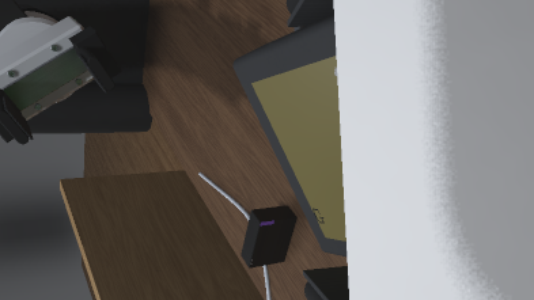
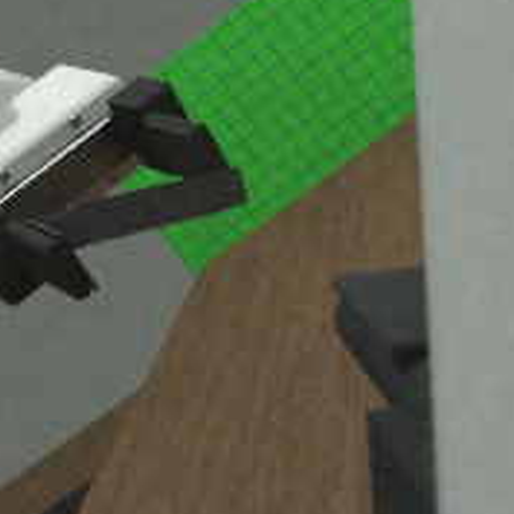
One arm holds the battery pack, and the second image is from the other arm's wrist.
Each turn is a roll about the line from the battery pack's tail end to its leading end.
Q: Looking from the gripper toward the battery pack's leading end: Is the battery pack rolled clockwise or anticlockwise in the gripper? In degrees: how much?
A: 25 deg anticlockwise
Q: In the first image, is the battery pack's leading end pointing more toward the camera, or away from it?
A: Away
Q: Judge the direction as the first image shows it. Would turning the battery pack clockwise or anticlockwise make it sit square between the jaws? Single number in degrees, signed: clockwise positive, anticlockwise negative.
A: 25
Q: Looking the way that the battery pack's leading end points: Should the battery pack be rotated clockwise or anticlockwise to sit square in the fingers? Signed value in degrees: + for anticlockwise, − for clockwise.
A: -25
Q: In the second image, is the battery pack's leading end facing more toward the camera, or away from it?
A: Toward
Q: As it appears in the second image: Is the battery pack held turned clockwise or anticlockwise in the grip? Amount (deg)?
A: 25 deg clockwise
